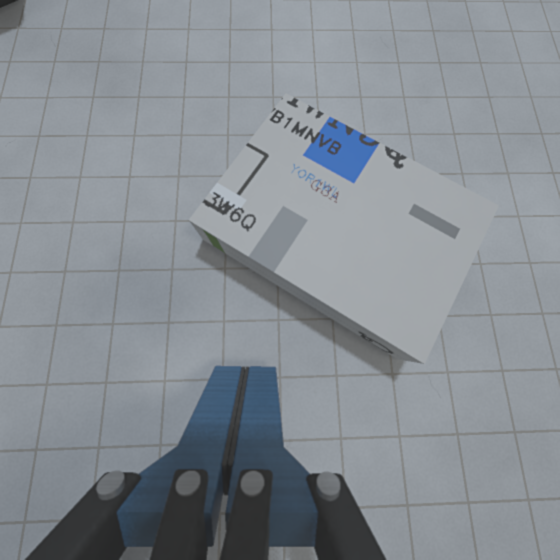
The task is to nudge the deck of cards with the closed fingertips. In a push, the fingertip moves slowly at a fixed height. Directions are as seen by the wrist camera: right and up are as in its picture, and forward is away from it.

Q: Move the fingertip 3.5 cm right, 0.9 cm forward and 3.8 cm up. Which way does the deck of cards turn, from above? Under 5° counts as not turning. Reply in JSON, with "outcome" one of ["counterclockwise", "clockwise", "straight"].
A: {"outcome": "counterclockwise"}
